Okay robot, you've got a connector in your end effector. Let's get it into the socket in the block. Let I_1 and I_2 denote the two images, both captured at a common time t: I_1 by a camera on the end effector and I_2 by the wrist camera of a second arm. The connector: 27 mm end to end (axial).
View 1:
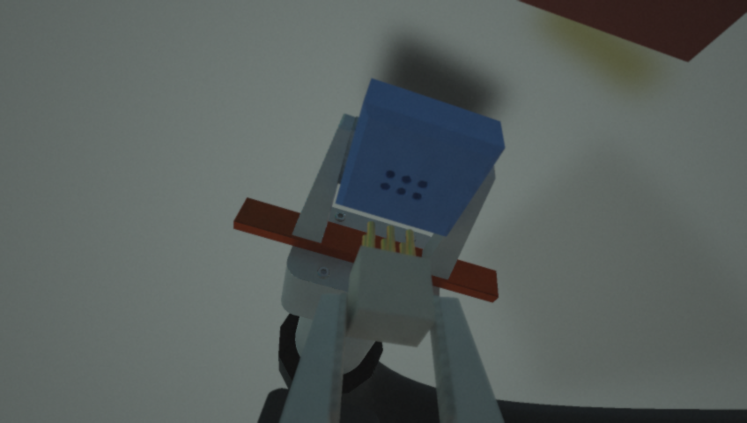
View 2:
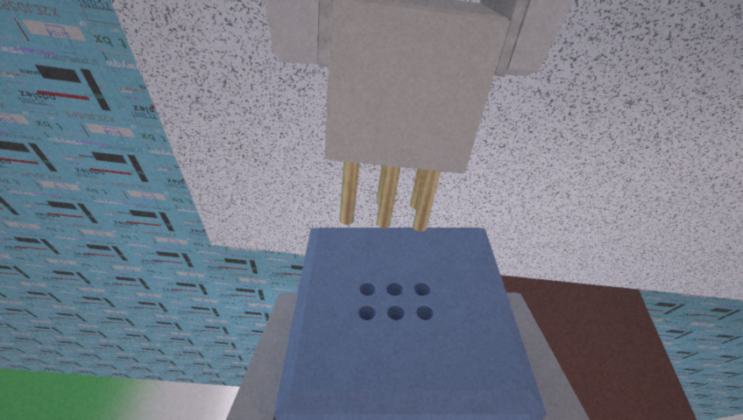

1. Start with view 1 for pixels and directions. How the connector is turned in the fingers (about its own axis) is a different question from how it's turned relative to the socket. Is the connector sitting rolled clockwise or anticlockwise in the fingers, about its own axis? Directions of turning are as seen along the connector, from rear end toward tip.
clockwise
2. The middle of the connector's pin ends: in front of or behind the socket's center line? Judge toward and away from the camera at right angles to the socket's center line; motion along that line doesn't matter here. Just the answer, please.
in front
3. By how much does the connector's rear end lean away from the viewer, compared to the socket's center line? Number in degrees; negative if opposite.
-3.6
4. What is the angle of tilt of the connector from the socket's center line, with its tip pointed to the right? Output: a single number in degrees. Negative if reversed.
-7.5
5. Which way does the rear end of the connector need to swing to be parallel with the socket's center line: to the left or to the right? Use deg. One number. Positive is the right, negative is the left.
-7.5
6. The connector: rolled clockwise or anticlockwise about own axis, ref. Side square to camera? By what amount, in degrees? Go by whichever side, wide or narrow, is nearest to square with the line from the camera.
17.8 degrees clockwise
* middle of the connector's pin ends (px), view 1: (387,234)
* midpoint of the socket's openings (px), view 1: (403,186)
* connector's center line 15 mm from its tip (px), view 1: (388,281)
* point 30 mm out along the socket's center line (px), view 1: (392,267)
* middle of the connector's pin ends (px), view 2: (383,212)
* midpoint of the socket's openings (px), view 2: (395,299)
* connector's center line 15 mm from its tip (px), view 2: (398,112)
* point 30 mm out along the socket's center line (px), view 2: (403,157)
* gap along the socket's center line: 20.5 mm
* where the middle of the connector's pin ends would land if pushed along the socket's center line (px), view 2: (381,298)
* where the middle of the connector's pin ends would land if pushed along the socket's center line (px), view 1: (396,183)
